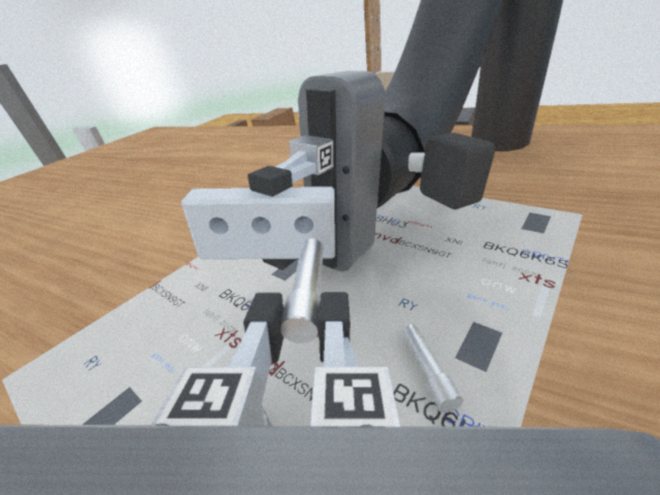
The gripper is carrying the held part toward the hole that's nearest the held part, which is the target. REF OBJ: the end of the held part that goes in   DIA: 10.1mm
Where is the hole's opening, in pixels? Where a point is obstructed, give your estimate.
(303, 224)
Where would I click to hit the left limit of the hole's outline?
(294, 223)
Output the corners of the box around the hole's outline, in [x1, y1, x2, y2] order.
[294, 216, 313, 233]
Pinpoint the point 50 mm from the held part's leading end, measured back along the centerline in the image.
(299, 330)
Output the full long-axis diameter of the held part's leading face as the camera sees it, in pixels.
19 px
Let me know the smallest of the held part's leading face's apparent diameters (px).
16 px
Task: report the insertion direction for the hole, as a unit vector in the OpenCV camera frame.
[0.02, -0.58, 0.82]
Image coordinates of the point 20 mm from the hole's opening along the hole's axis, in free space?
(300, 245)
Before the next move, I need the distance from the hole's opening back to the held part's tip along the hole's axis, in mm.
27.5 mm
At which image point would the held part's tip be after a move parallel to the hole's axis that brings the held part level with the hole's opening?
(315, 219)
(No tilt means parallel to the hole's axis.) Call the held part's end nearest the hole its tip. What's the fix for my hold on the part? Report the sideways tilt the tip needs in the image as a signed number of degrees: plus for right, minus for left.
-2°
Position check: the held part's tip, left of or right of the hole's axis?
Right
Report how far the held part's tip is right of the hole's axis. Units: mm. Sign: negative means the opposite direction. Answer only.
5.8
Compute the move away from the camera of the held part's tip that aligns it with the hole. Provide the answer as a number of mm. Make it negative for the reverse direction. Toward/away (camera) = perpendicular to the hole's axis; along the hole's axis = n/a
4.4
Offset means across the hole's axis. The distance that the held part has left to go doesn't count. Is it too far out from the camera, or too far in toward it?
Too far in toward the camera, 4.4 mm.
